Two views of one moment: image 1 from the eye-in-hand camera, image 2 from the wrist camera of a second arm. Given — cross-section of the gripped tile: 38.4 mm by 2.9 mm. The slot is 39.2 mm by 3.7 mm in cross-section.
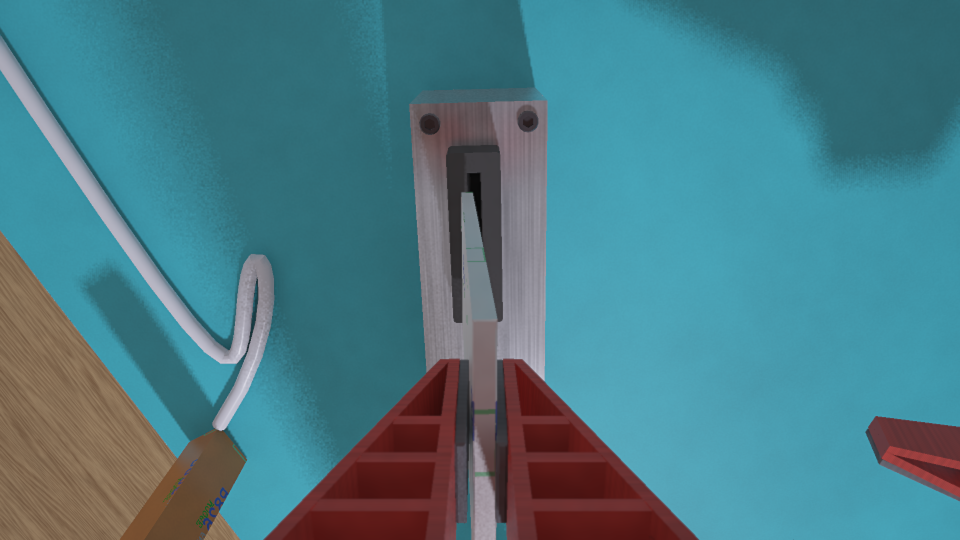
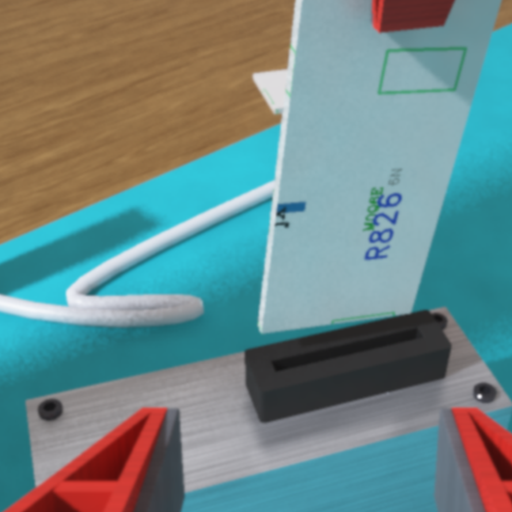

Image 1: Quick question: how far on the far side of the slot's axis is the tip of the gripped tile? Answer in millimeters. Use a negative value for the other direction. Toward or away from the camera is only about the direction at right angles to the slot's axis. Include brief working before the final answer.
Image 1: tip at x=467, y=262, slot at x=475, y=241
Image 2: tip at x=336, y=319, slot at x=349, y=348
Let g be the gap along the axis, d the offset away from image 1's camera, and s the offset to the right in image 1
s ≈ -2.0 mm
In image 1 it looks 5.7 mm out along the axis: 0.31 g + 0.95 d + 0.02 s = 5.7
In image 2 it looks 6.6 mm out along the axis: 0.71 g - 0.25 d - 0.66 s = 6.6
Solving: g = 8.6 mm, d = 3.2 mm
Answer: 3.2

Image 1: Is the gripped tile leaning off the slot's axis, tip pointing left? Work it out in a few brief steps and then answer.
Tip at x=467, y=262
50 mm back along its center line: x=473, y=329
If it were straight, that would be at x=462, y=349
The difference has a component of 10.1 px right
At about 5.11 px/mm, that's 10.1 / 5.11 = 2.0 mm
Its tail end leans asin(2.0 / 50) = 2° that way, so its tip points left
Answer: yes

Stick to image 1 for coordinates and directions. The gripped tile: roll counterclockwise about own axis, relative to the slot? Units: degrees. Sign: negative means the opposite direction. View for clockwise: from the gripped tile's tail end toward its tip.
-1

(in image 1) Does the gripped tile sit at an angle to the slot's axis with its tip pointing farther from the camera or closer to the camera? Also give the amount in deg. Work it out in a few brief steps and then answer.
Tip at x=467, y=262
50 mm back along its center line: x=473, y=329
If it were straight, that would be at x=462, y=349
The difference has a component of 19.8 px closer to the camera
At about 4.58 px/mm, that's 19.8 / 4.58 = 4.3 mm
Its tail end leans asin(4.3 / 50) = 5° that way, so its tip points farther from the camera
Answer: 5° farther
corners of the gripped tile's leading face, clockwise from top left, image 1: x=461, y=192, x=472, y=192, x=473, y=329, x=462, y=329
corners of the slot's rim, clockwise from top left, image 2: x=271, y=360, x=417, y=326, x=424, y=336, x=275, y=371
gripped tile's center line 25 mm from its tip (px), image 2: x=352, y=238
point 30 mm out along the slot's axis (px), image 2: x=357, y=253
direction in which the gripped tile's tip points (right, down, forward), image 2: [-0.13, 0.73, 0.67]
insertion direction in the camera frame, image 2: [-0.03, 0.75, 0.66]
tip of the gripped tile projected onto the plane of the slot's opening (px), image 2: x=334, y=344
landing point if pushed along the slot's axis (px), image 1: x=468, y=252

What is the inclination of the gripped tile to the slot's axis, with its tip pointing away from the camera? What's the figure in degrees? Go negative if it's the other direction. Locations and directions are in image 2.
0

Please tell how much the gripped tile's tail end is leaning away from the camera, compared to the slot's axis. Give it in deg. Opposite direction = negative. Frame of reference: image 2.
0
